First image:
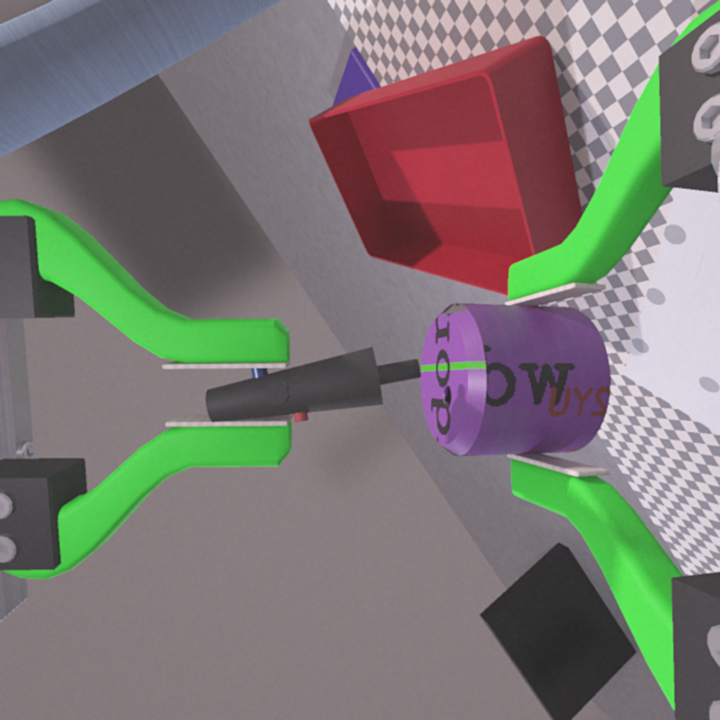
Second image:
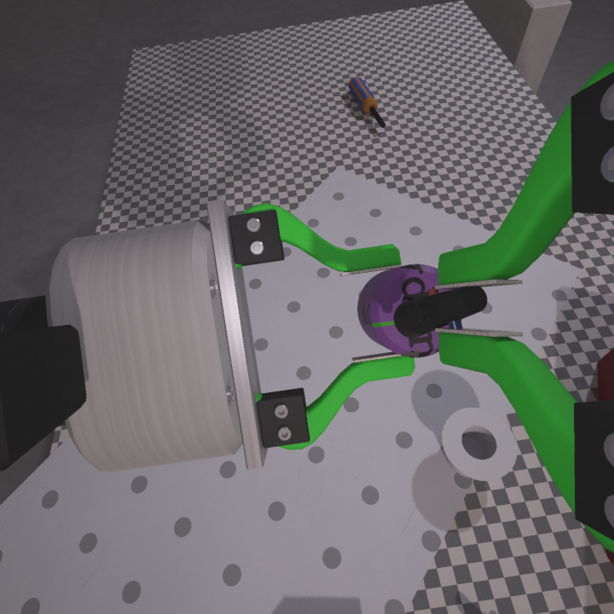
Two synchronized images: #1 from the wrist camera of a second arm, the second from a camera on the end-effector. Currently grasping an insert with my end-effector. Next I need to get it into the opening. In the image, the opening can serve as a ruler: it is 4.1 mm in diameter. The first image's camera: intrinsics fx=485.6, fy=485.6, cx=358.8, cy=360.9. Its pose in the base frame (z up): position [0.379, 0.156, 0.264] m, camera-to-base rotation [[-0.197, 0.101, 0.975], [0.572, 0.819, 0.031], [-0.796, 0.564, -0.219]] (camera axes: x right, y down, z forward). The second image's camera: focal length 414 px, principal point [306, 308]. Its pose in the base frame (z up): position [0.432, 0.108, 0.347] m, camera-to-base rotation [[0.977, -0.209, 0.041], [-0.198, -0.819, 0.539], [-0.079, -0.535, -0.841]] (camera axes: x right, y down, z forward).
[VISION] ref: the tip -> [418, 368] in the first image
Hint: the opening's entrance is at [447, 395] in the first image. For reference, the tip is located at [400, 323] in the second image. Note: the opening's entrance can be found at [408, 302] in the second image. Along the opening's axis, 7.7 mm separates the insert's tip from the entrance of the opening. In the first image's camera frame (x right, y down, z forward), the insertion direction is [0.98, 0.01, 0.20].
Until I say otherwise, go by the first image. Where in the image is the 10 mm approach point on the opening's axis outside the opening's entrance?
[398, 396]

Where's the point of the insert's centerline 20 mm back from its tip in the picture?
[310, 387]

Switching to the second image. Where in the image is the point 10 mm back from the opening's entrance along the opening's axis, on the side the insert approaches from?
[418, 303]

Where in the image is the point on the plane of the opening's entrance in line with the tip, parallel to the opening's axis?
[393, 321]

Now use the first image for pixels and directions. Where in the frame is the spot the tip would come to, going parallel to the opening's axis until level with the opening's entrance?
[458, 368]

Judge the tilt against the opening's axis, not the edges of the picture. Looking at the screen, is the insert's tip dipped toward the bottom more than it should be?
No

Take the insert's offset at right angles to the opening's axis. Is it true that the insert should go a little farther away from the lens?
Yes

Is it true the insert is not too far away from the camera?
Yes

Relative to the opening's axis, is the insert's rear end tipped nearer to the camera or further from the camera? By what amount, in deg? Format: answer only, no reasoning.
10.7° further

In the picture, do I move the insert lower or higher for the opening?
Move it lower in the picture.

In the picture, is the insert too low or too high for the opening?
It's too high in the picture.

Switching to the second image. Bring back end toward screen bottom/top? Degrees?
Toward screen bottom, 12.8°

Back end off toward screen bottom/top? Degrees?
Toward screen top, 12.8°

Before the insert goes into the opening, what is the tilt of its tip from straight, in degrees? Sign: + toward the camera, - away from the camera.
+7.3°

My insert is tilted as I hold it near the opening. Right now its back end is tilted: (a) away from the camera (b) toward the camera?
a
